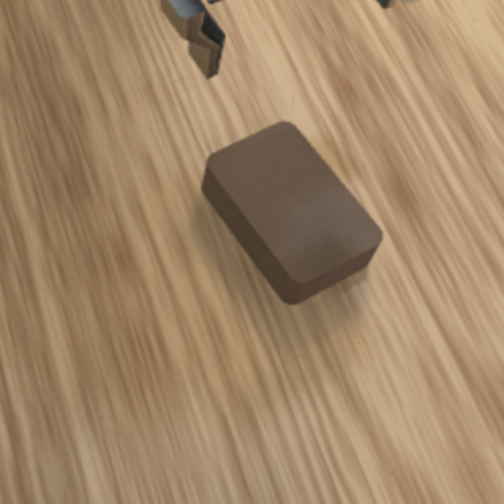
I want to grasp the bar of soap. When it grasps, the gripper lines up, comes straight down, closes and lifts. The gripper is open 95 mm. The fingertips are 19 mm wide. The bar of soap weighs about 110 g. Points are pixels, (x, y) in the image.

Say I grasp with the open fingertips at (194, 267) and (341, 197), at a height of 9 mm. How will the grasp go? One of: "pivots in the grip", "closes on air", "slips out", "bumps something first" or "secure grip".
secure grip
